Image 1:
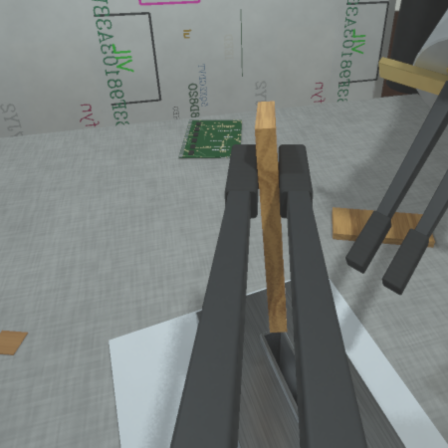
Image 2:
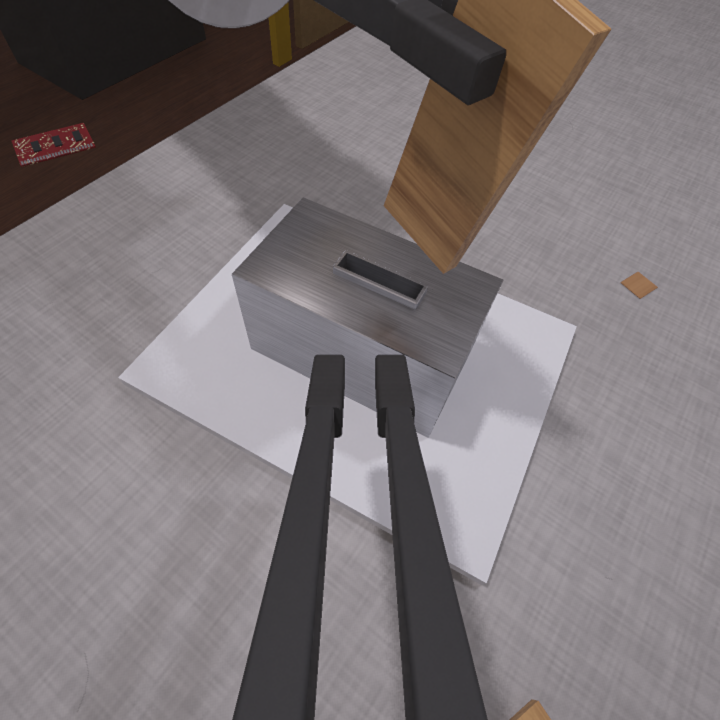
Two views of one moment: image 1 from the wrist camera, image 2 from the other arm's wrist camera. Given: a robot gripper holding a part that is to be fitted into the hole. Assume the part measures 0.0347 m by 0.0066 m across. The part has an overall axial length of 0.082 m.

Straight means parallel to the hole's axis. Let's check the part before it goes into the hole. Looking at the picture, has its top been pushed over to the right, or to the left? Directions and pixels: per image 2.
Right

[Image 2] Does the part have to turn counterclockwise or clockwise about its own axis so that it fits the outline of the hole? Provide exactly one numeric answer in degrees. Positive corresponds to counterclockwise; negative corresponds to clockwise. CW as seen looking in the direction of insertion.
23.4

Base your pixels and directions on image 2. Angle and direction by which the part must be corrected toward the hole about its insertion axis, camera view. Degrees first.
23.4° counterclockwise

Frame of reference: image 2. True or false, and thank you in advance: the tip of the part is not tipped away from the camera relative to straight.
False

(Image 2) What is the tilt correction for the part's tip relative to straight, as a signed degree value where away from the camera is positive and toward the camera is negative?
-3.8°

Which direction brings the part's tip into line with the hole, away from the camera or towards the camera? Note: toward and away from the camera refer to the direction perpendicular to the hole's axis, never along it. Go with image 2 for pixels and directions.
away

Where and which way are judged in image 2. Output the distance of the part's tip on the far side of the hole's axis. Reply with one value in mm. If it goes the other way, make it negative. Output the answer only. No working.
-3.6
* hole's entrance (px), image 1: [289, 367]
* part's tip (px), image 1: [277, 301]
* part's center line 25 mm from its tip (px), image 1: [274, 250]
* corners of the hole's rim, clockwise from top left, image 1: [264, 335], [280, 329], [319, 403], [300, 412]
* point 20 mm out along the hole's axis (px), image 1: [291, 337]
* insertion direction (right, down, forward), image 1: [-0.01, 0.86, 0.51]
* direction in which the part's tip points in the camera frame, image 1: [0.06, 0.94, 0.35]
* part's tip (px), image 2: [419, 236]
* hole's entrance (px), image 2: [380, 275]
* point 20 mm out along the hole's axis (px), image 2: [384, 240]
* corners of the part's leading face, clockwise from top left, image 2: [383, 206], [396, 200], [455, 267], [443, 274]
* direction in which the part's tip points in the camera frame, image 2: [-0.22, 0.43, 0.87]
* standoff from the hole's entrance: 27.9 mm
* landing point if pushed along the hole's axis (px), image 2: [408, 286]
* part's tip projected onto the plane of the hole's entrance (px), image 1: [276, 342]
